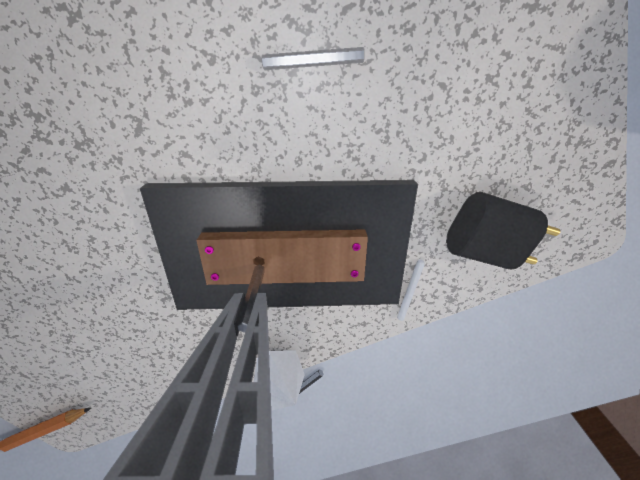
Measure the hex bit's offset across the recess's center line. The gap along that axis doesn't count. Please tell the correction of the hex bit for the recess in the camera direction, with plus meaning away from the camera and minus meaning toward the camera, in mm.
-3.0 mm

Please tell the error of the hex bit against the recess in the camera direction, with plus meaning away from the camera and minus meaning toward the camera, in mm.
+3.0 mm

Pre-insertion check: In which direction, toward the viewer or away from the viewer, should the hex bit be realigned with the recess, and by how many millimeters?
Toward the viewer, 3.0 mm

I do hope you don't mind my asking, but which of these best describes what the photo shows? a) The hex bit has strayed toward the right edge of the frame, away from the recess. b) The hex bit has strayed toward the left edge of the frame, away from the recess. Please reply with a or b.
a

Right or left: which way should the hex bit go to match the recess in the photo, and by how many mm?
Left, 1.3 mm
